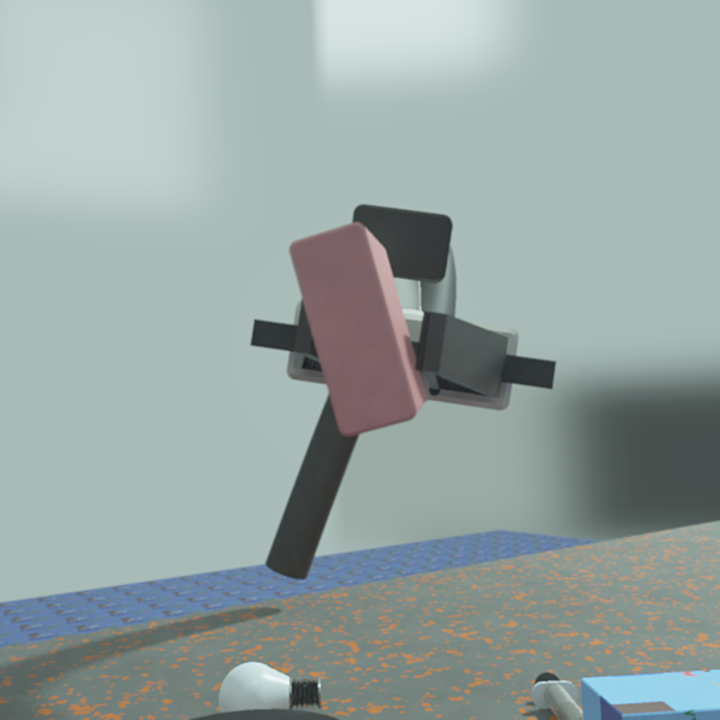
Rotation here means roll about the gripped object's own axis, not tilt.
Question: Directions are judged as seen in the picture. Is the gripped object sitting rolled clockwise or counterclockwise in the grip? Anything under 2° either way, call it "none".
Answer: Counterclockwise
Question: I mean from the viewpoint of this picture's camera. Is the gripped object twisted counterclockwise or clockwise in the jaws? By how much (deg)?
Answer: Counterclockwise, 24°
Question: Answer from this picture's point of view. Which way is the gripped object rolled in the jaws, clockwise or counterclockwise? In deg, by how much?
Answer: Counterclockwise, 24°
